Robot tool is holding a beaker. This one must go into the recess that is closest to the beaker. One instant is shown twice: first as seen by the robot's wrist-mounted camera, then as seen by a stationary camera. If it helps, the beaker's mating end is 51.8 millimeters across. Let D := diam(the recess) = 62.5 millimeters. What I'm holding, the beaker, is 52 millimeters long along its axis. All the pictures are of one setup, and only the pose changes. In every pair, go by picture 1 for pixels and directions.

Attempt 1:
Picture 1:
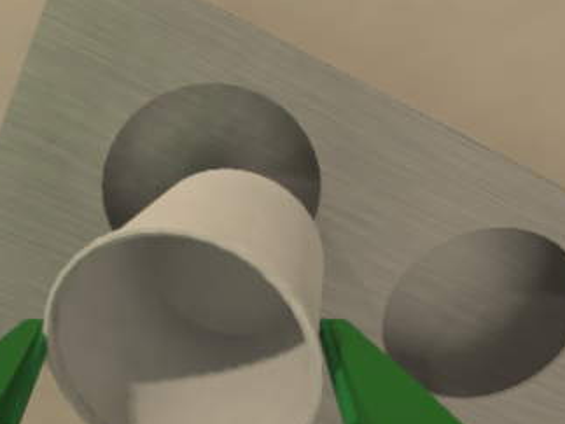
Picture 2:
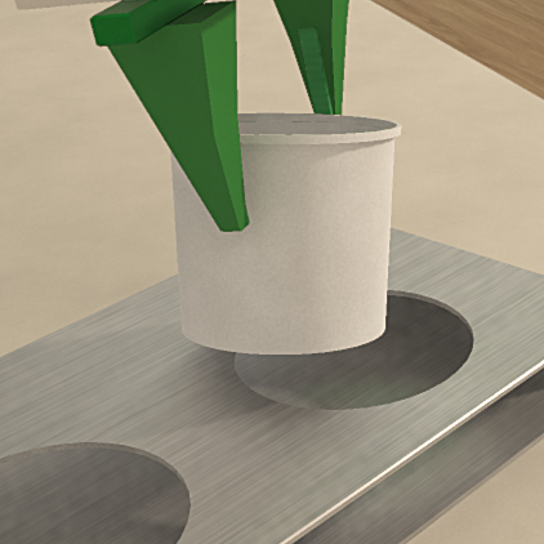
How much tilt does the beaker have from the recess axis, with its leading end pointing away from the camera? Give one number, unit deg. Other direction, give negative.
+2

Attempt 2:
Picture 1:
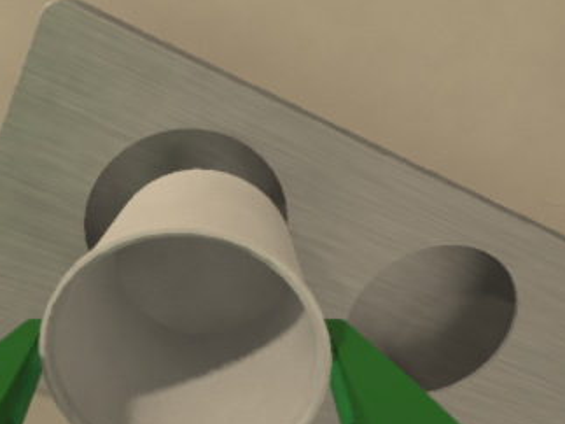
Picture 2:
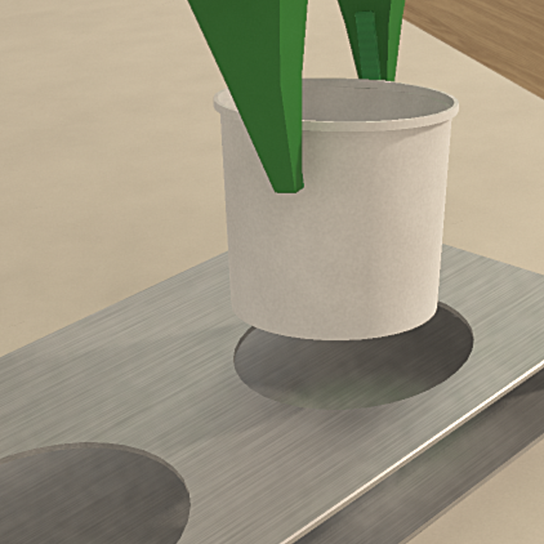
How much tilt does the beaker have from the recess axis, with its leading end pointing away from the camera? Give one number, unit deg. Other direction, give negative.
+5

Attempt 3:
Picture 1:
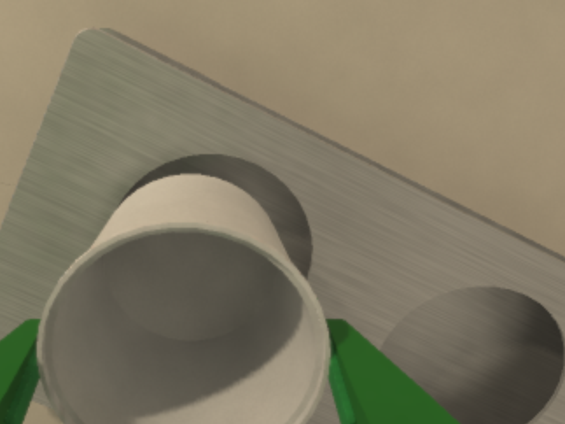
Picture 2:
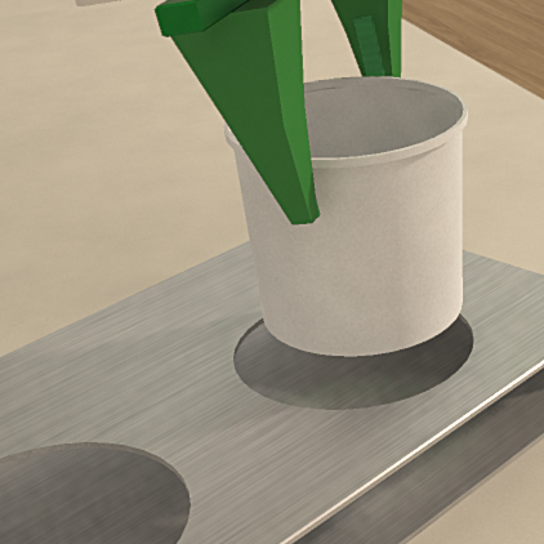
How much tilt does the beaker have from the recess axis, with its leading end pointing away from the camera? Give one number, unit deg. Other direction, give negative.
+1

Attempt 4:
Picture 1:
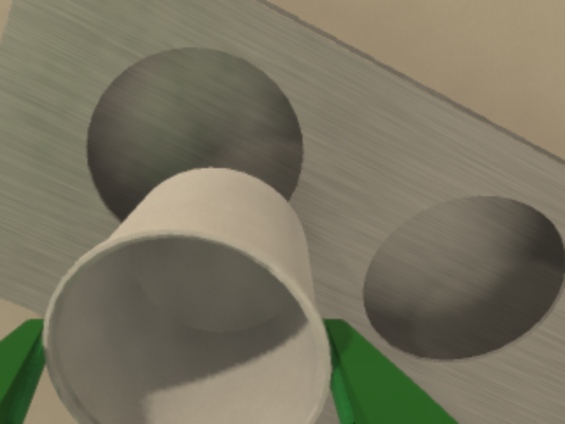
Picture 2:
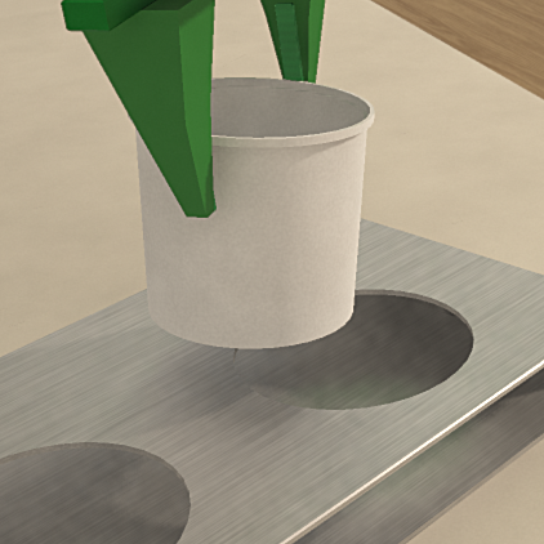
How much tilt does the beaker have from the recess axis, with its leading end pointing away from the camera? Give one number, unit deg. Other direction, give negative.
+5

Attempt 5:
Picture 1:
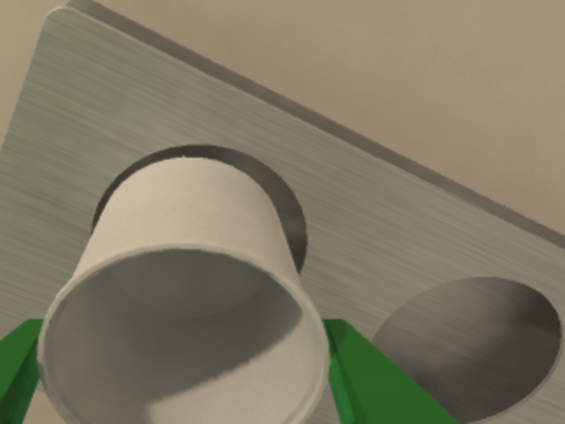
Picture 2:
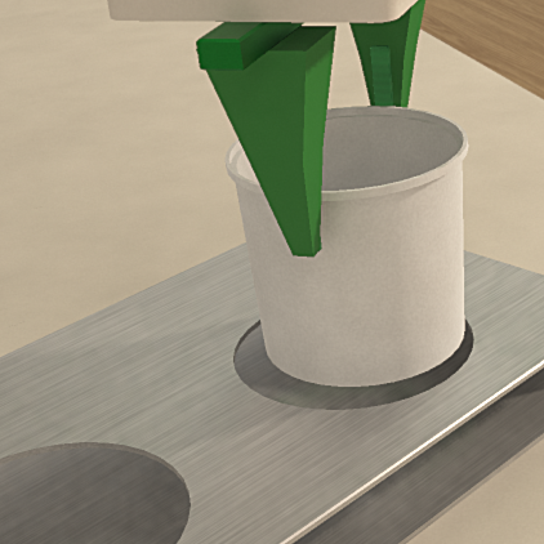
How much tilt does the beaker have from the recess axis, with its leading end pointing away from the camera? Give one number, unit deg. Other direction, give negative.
0
